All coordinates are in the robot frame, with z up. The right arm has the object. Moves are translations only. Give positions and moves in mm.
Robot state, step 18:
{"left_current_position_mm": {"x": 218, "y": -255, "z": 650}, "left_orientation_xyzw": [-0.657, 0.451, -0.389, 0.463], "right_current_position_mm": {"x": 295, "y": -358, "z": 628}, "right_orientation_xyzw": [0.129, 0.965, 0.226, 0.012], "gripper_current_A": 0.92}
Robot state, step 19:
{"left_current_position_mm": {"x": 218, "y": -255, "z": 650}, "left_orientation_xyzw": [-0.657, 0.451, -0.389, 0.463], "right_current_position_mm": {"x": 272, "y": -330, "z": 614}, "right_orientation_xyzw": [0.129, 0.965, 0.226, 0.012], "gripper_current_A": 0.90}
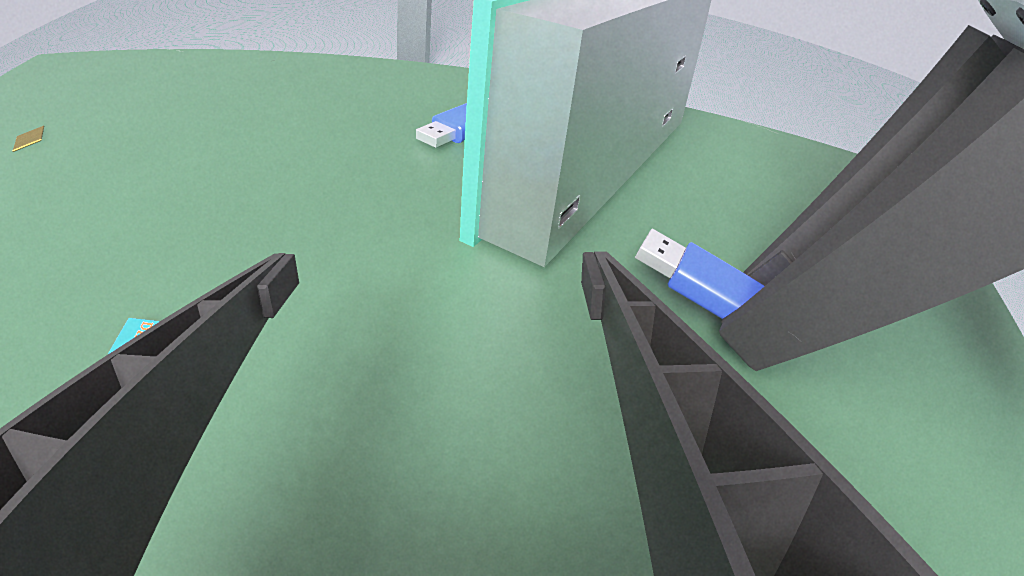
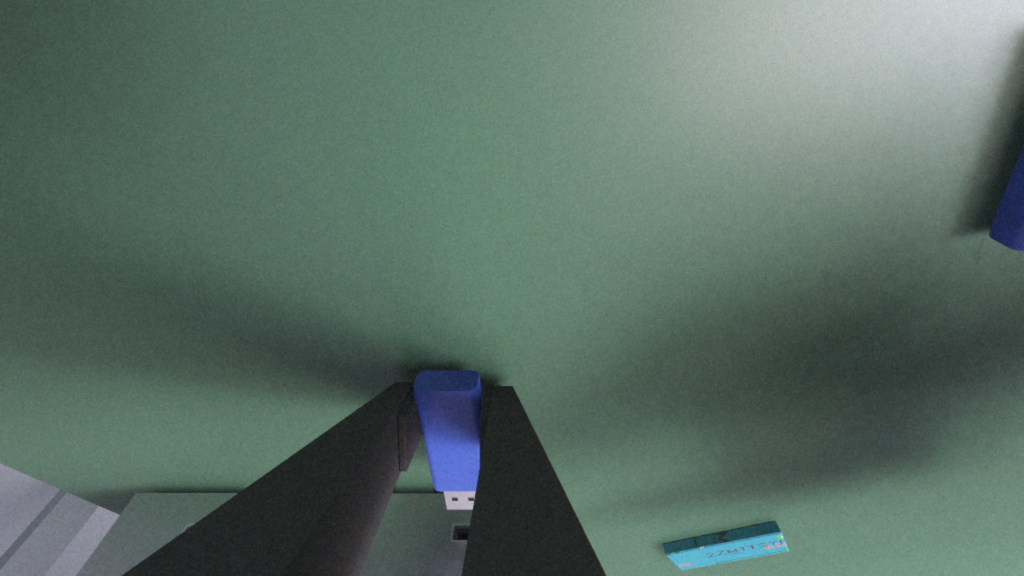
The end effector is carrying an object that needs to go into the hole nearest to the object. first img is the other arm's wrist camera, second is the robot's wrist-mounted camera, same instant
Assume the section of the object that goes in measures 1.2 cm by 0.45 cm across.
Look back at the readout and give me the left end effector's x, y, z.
{"x": 218, "y": -255, "z": 650}

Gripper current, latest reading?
0.90 A

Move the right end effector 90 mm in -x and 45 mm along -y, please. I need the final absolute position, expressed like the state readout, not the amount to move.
{"x": 182, "y": -375, "z": 614}
